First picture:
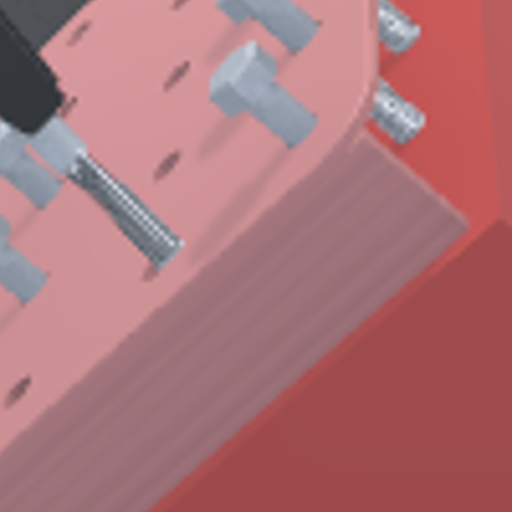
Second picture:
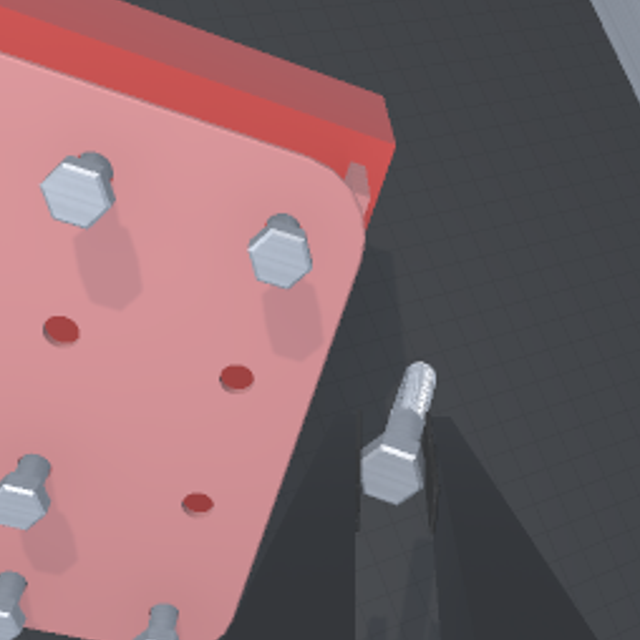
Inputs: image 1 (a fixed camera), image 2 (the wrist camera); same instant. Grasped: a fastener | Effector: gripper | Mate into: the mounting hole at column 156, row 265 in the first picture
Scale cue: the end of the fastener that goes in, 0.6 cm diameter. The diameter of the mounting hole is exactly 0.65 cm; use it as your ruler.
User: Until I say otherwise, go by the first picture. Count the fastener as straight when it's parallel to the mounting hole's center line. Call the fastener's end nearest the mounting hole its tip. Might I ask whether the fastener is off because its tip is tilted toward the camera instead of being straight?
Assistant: Yes

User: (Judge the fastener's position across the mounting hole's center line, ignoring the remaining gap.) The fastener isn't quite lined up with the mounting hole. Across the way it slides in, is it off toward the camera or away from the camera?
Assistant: toward

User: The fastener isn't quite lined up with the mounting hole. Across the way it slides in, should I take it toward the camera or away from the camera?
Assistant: away

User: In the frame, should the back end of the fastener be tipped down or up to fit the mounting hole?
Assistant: down

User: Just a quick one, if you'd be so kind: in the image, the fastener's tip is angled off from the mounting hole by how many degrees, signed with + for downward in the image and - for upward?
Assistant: +4°
